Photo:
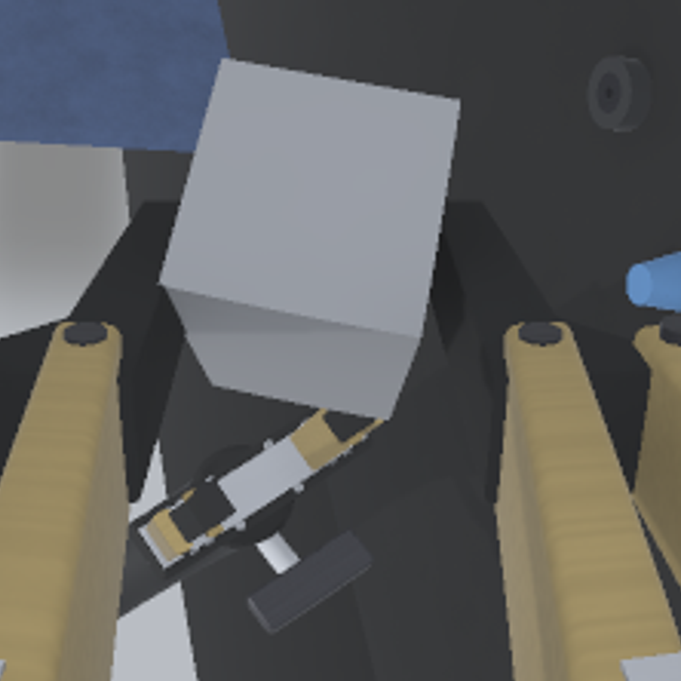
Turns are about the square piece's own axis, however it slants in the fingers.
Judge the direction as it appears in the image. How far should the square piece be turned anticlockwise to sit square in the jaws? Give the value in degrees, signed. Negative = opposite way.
+12

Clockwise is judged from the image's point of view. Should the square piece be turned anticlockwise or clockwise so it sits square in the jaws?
anticlockwise

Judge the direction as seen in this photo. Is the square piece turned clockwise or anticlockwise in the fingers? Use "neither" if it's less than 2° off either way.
clockwise

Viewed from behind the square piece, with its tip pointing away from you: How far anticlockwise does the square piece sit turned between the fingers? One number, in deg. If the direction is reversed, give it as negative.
-12
